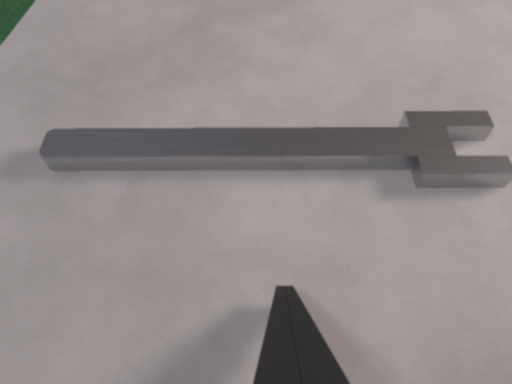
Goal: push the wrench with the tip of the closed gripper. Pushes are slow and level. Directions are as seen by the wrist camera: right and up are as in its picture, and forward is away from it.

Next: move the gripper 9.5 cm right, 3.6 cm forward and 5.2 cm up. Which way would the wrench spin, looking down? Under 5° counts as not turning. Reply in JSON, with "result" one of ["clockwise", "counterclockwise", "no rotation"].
{"result": "counterclockwise"}
